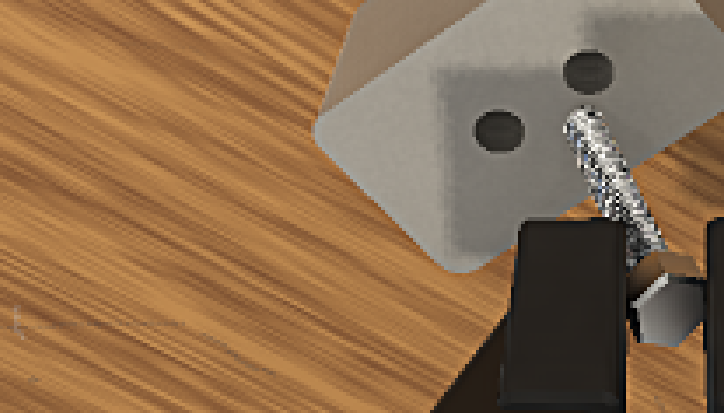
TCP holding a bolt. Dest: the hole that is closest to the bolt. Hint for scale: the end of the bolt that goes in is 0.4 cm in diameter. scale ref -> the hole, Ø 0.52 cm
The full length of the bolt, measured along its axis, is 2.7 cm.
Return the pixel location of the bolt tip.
(583, 123)
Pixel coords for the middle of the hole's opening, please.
(588, 72)
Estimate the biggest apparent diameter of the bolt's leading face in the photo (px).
40 px
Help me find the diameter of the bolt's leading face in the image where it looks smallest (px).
33 px
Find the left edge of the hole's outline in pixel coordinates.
(562, 70)
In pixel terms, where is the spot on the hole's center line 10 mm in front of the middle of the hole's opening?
(583, 142)
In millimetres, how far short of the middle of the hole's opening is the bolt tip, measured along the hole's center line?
3 mm
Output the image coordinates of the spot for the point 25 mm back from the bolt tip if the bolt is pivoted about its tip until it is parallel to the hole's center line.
(566, 336)
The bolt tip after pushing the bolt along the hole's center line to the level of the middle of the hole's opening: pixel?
(585, 105)
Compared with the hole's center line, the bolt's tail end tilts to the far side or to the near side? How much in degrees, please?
Near side, 7°
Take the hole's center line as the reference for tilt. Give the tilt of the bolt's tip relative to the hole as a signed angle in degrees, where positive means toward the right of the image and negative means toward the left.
-18°
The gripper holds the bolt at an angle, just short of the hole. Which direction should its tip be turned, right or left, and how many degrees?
Right, 18 degrees
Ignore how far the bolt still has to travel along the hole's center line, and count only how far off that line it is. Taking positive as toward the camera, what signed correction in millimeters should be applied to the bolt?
+4 mm
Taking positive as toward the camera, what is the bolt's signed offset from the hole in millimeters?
-4 mm
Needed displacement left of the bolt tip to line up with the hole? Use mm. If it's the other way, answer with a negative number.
0
